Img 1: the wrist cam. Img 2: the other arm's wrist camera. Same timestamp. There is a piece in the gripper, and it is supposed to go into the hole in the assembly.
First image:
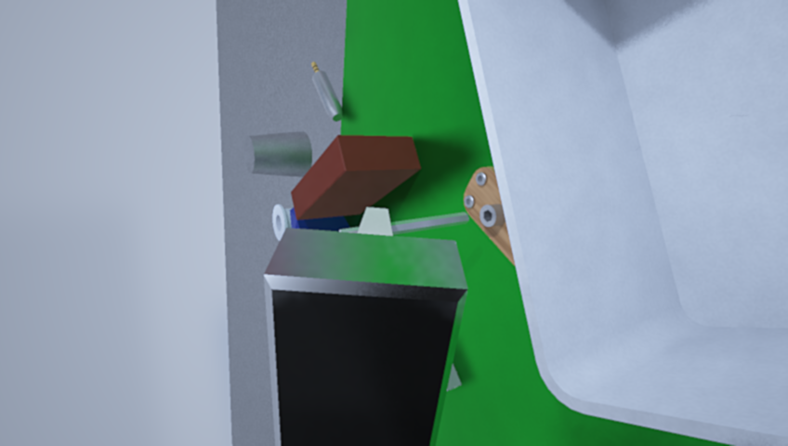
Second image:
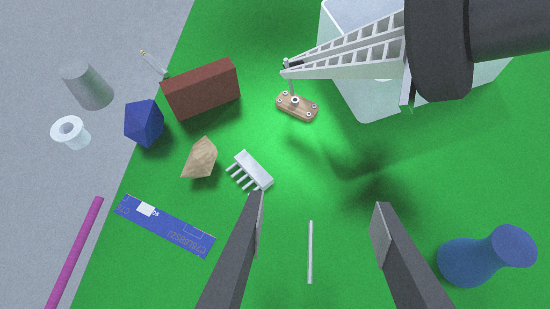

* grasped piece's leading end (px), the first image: (466, 217)
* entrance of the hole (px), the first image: (487, 215)
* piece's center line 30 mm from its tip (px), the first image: (393, 228)
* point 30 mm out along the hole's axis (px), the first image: (425, 223)
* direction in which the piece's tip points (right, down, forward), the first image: [0.90, -0.13, 0.41]
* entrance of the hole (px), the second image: (295, 99)
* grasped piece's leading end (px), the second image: (292, 94)
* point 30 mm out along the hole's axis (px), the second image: (296, 78)
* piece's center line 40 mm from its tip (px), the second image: (287, 66)
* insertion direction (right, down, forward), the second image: [0.02, 0.48, 0.88]
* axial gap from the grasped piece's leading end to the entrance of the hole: 8 mm
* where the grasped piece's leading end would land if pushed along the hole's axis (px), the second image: (292, 100)
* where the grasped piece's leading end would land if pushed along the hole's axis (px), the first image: (481, 215)
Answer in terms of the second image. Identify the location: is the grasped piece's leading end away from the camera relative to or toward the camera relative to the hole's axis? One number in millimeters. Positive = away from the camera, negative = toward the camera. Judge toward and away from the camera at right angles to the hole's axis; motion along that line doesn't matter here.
-1
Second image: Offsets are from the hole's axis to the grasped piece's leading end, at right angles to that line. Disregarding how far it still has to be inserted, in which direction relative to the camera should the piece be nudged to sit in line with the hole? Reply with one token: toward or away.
away
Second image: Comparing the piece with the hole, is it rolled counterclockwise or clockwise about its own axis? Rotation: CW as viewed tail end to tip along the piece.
counterclockwise
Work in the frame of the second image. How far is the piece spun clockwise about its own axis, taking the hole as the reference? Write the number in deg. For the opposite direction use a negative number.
-15
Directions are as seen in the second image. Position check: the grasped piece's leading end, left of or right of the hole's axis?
left
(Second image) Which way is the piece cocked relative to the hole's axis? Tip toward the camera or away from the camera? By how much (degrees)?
away, 4°
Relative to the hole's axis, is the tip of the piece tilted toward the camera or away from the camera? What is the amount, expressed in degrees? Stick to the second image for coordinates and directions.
away, 4°
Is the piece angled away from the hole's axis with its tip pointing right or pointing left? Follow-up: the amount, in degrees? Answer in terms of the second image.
right, 8°
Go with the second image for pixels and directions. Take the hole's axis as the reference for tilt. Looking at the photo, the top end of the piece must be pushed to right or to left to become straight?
right
